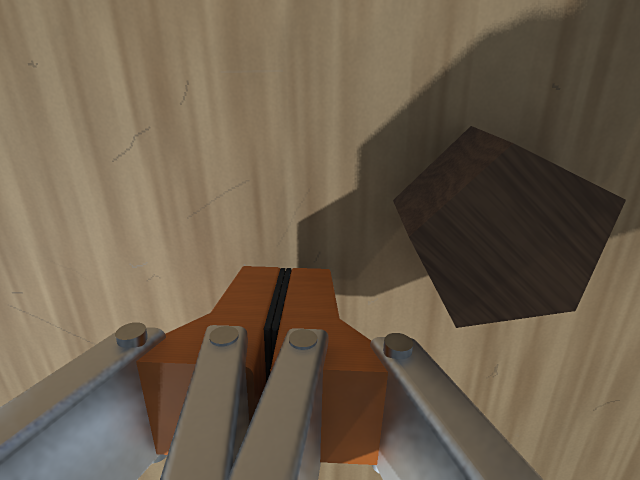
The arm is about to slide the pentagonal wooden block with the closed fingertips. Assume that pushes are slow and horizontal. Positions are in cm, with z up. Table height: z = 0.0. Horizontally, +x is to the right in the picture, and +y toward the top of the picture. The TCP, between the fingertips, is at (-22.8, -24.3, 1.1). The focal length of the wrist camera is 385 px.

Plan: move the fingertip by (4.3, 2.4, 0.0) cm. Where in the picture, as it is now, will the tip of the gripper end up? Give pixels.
(479, 216)

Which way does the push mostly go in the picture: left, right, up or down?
right

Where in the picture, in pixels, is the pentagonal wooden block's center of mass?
(492, 227)

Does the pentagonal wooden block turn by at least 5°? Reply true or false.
true

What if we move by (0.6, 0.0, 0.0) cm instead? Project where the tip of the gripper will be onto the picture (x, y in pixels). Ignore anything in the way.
(310, 306)
